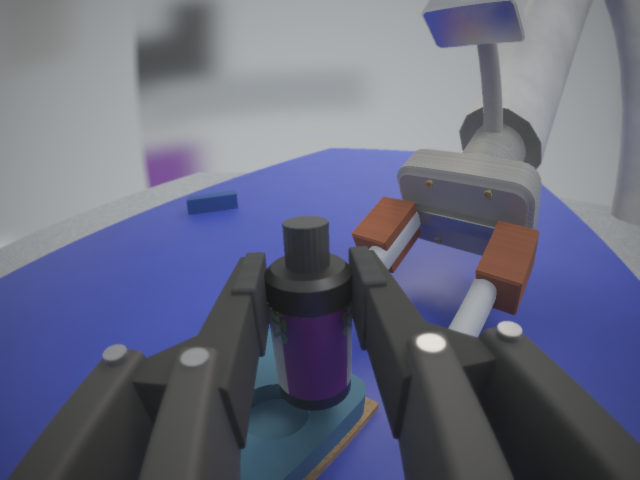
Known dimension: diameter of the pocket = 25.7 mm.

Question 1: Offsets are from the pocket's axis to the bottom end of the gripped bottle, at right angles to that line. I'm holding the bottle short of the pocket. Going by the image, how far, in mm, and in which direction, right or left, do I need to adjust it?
15.3 mm, left
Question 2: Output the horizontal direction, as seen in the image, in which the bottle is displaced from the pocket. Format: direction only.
right
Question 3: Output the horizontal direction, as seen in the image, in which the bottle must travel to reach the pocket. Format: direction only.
left
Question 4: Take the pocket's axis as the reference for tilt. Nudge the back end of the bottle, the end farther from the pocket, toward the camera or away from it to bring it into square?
Toward the camera
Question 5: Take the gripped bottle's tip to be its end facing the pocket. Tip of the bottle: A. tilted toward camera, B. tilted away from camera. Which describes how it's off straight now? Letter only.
A
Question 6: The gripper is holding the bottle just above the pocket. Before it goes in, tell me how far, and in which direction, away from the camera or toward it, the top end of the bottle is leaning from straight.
3 degrees, away from the camera
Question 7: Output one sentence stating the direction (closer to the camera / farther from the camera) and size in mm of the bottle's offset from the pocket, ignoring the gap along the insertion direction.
The bottle is 1.6 mm farther from the camera.
